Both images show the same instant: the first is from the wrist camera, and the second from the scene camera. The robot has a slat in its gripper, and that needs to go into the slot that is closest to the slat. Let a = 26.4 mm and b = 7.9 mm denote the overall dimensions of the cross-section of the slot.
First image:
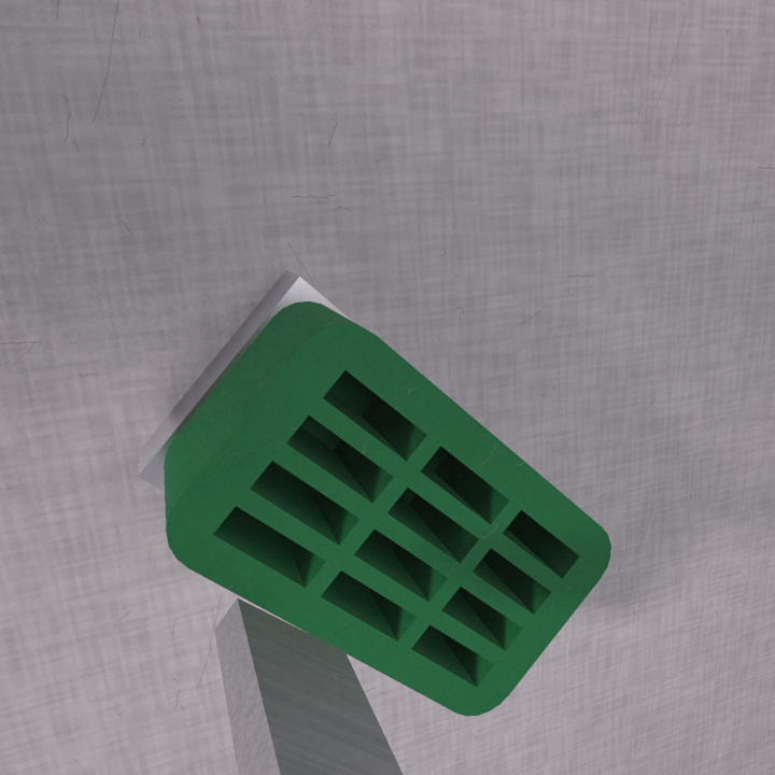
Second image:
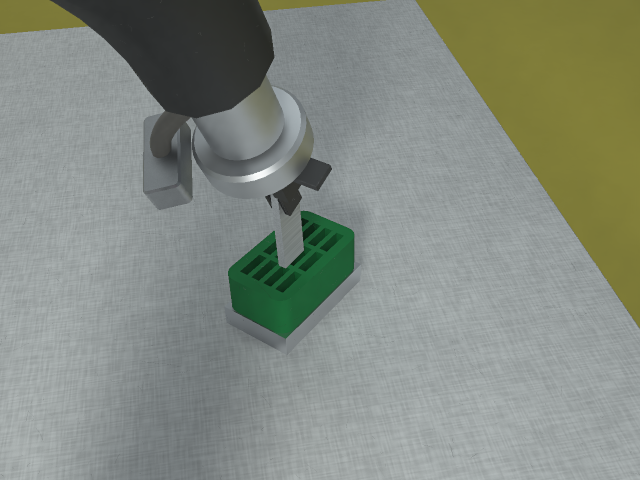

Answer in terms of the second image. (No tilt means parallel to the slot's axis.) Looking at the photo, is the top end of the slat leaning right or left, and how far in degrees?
Left, 2°
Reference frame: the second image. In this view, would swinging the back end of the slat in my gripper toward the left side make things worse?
Yes
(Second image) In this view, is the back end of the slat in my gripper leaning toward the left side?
Yes
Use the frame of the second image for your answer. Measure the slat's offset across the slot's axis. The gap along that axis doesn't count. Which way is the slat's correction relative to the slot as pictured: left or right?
Left
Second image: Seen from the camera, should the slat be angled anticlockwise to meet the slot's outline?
No
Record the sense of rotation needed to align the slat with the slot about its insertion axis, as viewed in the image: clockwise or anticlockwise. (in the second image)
clockwise
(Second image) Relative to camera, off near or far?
Near
